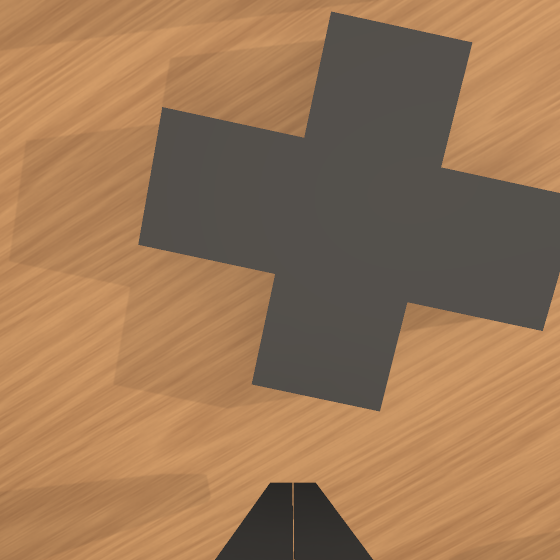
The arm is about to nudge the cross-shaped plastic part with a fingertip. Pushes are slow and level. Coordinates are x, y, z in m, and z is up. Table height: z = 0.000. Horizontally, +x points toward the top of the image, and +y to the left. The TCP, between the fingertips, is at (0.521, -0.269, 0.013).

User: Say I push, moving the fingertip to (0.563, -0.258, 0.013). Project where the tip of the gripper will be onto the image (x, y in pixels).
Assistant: (247, 323)

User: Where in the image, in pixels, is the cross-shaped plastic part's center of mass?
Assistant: (351, 220)

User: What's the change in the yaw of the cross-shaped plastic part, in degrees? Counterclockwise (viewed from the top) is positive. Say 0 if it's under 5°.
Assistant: -15
